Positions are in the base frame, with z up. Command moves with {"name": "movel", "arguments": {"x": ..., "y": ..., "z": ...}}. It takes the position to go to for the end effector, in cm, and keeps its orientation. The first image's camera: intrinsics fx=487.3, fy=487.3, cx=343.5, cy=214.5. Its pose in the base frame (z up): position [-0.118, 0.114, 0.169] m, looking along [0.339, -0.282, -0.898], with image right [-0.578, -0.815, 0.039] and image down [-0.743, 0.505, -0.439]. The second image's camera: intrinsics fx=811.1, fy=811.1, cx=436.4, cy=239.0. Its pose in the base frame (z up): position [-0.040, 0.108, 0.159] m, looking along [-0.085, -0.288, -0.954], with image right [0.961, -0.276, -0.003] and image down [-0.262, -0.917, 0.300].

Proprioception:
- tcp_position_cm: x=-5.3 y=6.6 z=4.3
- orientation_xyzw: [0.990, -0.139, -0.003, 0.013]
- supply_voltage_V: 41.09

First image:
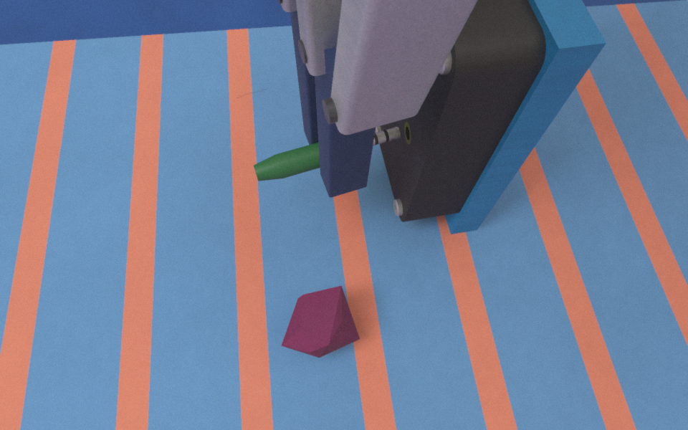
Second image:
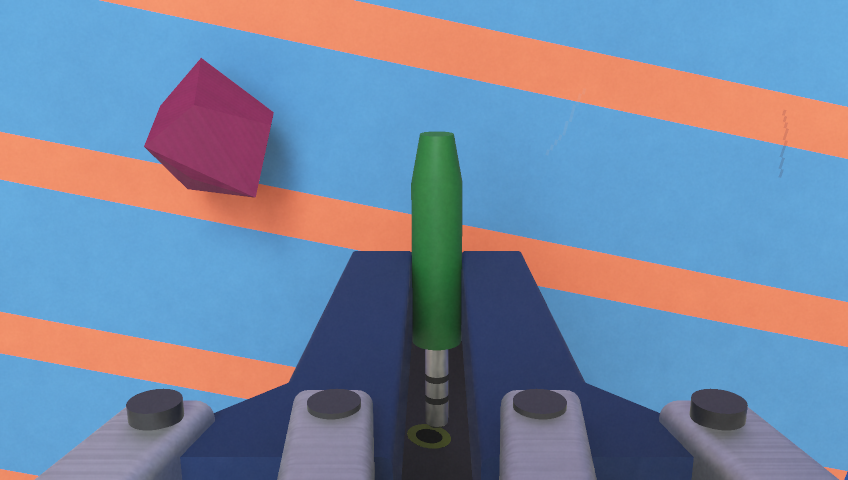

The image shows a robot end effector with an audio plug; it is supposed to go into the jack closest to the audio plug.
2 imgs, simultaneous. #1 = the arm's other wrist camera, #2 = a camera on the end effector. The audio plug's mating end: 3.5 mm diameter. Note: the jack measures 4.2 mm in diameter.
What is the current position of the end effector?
x=-5.3 y=6.6 z=4.3
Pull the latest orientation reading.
[0.990, -0.139, -0.003, 0.013]
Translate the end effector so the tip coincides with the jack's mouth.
{"name": "movel", "arguments": {"x": -5.5, "y": 6.4, "z": 4.3}}
